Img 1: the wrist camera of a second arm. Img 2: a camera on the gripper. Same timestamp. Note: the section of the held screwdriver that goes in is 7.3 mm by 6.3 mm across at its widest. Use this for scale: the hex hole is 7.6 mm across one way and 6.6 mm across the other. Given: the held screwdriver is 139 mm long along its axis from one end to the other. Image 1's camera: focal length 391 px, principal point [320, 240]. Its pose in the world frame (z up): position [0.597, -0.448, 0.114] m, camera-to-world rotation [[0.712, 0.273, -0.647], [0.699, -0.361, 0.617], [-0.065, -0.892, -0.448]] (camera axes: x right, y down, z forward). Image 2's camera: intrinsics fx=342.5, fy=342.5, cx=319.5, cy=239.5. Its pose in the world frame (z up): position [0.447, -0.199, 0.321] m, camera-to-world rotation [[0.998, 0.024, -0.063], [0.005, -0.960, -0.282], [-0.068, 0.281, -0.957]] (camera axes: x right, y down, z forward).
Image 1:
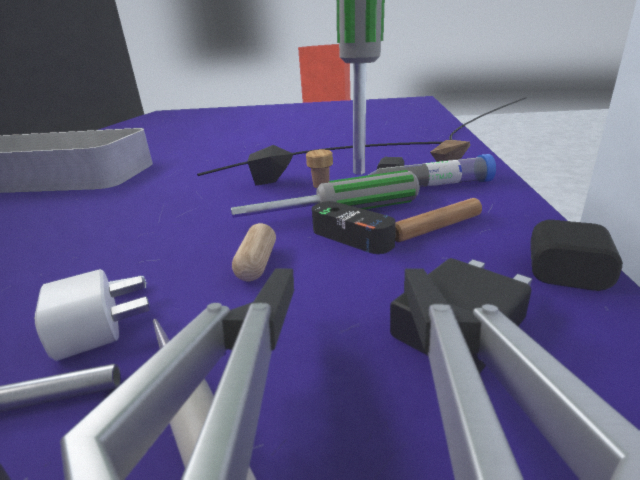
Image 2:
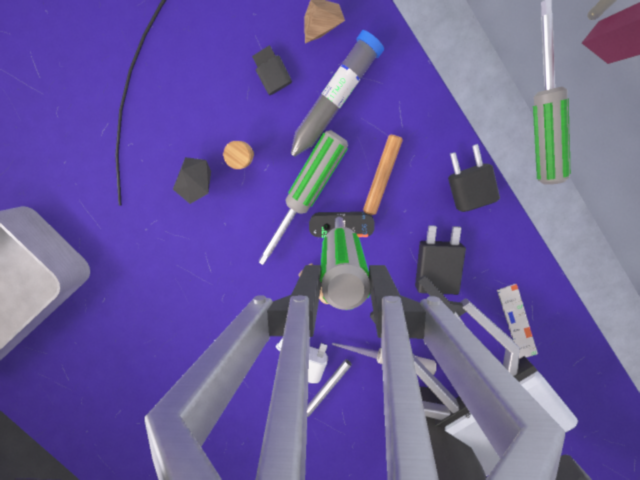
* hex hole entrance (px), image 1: [334, 209]
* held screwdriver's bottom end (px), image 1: [358, 173]
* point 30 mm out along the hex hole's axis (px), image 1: [332, 164]
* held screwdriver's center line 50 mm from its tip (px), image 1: [359, 88]
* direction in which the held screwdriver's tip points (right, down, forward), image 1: [0.04, 0.88, 0.47]
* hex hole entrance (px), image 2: [326, 227]
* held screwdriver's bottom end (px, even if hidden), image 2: [339, 220]
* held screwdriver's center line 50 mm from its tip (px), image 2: [340, 236]
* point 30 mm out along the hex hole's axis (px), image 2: [325, 235]
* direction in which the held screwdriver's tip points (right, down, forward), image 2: [0.03, -0.28, 0.96]
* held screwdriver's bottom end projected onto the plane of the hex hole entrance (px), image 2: [339, 214]
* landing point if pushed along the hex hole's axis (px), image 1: [359, 207]
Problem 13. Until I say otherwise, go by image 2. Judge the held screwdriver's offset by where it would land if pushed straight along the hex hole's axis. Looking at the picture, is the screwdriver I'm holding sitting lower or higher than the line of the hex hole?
higher
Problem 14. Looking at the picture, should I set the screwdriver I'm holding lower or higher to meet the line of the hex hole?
lower
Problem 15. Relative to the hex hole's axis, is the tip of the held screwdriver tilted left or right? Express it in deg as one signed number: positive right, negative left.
-2.1
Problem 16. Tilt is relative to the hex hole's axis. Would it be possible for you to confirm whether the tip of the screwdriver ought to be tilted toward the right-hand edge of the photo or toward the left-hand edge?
It ought to be tilted toward the right-hand edge.
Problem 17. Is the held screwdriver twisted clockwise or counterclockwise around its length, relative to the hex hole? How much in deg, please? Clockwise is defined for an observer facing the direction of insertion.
Hard to tell from this view: probably between 13.0° clockwise and 16.0° counterclockwise. I'd look again from closer, or from another side.
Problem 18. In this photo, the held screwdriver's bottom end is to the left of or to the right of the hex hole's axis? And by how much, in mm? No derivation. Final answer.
right, 11 mm
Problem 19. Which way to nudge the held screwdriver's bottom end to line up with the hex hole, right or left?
left
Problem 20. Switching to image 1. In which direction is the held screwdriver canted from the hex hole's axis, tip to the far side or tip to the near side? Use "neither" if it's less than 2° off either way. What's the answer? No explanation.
neither
